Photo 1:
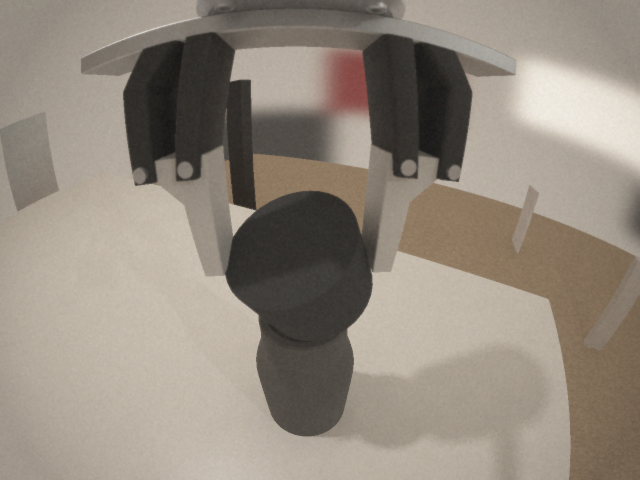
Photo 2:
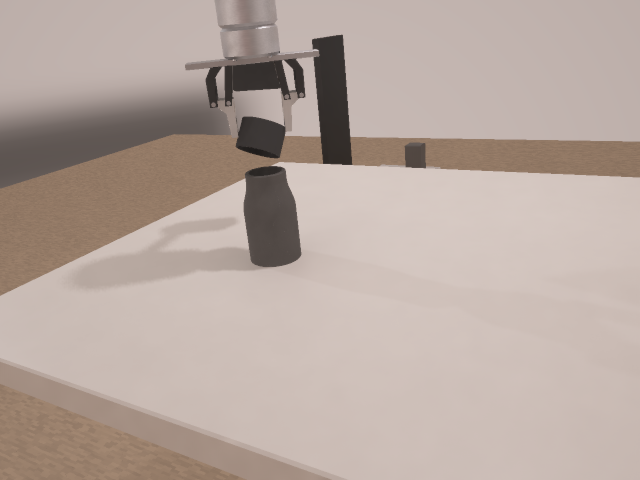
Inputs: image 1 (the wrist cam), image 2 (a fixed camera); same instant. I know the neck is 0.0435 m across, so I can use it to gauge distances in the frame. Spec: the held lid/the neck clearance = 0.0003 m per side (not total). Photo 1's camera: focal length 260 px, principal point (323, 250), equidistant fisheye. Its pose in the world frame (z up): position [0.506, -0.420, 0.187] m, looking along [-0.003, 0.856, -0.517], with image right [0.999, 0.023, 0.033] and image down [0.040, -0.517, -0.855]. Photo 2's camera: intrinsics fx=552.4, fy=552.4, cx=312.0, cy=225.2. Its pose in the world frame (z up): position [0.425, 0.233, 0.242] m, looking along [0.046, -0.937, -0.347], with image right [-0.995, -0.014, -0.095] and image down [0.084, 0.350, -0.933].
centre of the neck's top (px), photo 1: (303, 313)
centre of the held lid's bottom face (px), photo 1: (315, 286)
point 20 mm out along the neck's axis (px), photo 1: (303, 280)
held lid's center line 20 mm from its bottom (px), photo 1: (298, 260)
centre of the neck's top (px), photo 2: (265, 171)
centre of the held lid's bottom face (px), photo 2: (257, 152)
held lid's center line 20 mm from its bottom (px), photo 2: (262, 133)
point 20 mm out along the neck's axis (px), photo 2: (262, 152)
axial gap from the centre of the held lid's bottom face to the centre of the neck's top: 20.2 mm
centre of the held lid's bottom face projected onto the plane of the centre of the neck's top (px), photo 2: (260, 170)
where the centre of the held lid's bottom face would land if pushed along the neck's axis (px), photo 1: (315, 319)

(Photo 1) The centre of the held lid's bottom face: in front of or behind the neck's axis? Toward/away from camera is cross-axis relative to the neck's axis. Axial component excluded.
in front

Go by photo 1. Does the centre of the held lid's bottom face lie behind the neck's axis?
no

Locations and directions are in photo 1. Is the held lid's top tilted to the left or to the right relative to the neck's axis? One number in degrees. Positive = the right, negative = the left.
-19

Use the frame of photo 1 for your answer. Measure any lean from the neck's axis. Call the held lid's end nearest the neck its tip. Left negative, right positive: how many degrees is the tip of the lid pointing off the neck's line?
19°

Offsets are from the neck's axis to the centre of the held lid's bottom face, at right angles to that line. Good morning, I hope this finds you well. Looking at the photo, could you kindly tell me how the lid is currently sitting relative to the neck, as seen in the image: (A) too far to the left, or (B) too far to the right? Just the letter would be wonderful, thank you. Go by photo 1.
B

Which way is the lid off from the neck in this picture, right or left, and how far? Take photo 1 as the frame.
Right, 5.4 mm

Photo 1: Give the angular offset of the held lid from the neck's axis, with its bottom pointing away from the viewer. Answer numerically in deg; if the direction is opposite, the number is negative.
22
